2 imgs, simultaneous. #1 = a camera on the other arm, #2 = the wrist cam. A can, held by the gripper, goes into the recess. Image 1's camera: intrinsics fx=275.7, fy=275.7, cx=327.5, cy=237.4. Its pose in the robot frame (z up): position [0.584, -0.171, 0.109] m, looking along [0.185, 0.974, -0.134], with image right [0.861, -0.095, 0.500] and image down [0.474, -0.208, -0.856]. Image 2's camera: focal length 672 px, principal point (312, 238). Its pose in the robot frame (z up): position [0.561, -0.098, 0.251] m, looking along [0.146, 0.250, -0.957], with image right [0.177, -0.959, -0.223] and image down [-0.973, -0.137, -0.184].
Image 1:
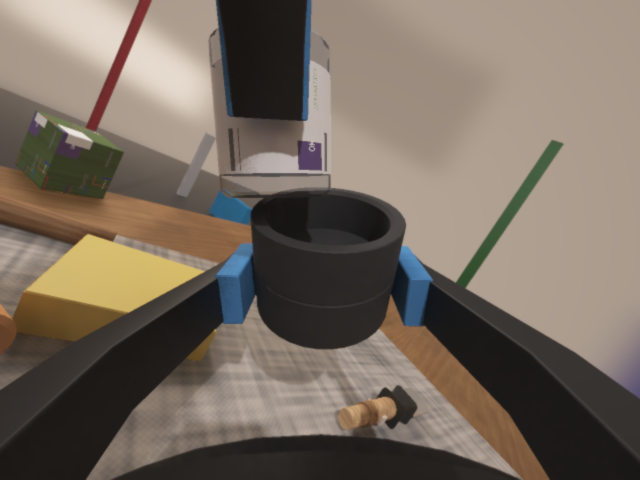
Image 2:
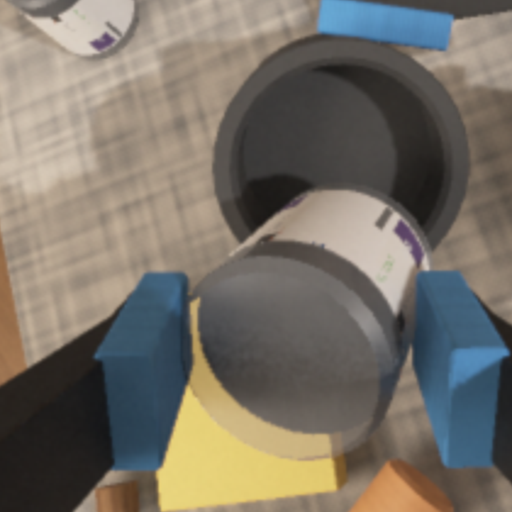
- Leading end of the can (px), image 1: (277, 195)
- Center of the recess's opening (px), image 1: (329, 211)
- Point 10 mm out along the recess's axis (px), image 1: (330, 187)
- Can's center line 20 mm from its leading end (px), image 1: (275, 138)
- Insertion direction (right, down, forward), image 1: [-0.07, 0.87, 0.48]
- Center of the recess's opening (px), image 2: (341, 172)
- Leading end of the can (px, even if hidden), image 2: (349, 262)
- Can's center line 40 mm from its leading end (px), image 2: (293, 344)
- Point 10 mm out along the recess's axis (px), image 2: (344, 182)
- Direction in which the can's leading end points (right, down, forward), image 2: [0.30, -0.33, 0.89]
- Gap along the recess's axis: 7 mm
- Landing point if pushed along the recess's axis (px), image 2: (347, 252)
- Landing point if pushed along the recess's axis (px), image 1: (278, 213)

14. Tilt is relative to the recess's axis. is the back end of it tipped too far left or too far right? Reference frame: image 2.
left

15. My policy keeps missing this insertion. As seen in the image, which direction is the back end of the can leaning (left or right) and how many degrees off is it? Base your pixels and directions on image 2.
Left, 18 degrees

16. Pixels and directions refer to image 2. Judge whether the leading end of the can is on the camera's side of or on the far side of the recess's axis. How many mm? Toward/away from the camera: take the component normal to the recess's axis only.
Far side, 20 mm

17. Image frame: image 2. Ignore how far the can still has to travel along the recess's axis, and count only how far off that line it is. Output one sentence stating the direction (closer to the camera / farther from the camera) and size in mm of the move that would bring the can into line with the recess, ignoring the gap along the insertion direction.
Move it 20 mm closer to the camera.

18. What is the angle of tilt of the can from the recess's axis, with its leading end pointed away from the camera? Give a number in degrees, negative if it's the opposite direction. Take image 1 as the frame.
-18

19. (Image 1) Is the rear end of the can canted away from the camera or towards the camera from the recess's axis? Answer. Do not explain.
Away
